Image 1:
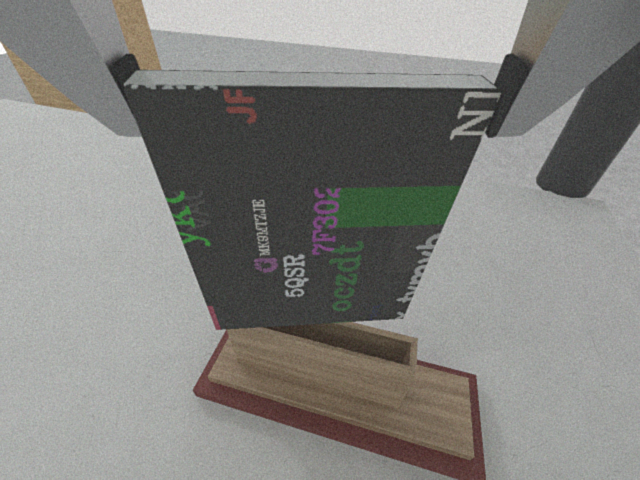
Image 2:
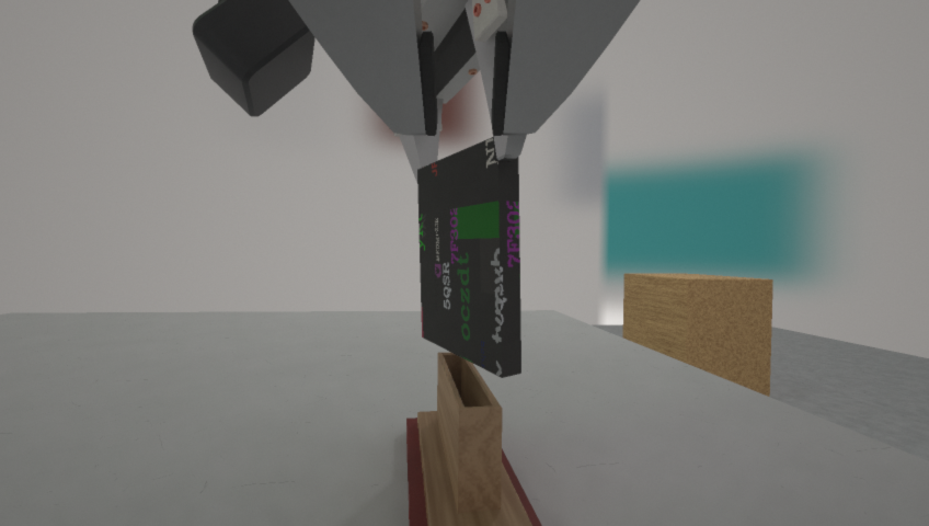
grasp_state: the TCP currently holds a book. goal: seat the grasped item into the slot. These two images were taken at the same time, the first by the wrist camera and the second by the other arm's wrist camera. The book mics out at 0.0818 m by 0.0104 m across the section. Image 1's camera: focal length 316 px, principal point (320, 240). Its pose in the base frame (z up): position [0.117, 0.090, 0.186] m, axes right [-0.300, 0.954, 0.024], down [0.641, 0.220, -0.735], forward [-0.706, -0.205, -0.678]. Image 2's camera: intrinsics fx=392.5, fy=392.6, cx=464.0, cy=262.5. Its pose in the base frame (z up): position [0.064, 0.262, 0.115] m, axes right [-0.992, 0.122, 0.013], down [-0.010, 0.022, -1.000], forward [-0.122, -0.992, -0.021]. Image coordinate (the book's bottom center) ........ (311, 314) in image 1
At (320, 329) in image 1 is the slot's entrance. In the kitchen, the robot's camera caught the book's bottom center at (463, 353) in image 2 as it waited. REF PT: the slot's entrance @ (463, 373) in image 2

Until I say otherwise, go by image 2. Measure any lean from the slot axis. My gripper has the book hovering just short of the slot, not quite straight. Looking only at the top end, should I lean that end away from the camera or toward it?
Away from the camera.
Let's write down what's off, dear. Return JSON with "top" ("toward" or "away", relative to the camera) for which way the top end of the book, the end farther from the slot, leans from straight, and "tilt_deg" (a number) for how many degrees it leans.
{"top": "toward", "tilt_deg": 2}
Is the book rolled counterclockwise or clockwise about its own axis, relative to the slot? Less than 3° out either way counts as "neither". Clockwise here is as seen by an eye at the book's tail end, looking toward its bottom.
Counterclockwise
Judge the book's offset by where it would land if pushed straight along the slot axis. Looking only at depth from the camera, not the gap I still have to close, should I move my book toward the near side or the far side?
Toward the near side.
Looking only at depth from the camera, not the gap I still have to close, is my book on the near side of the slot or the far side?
It's on the far side.
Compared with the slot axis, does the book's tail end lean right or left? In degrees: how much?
Left, 2°
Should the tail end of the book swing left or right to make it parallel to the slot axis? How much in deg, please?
Right, 2°
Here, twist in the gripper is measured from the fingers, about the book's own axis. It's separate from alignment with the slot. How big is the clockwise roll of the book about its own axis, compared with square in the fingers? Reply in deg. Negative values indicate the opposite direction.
-5
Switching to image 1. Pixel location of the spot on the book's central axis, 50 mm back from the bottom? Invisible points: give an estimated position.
(314, 235)
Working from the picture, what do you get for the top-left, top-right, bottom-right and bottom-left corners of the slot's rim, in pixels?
(243, 299), (411, 341), (409, 365), (232, 318)
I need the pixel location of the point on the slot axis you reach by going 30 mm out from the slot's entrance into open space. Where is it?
(321, 289)
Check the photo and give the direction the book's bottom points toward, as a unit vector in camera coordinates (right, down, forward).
[-0.04, 0.70, 0.71]
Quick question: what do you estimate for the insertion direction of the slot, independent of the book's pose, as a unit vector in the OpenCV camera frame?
[-0.02, 0.74, 0.68]
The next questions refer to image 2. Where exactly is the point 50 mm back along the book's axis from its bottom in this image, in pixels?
(461, 255)
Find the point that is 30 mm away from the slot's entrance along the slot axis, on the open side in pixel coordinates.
(463, 313)
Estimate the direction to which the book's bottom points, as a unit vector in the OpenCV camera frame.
[0.02, 1.00, 0.06]
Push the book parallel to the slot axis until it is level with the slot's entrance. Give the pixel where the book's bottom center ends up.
(463, 371)
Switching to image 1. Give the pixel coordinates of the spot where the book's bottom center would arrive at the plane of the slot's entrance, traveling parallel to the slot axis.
(311, 325)
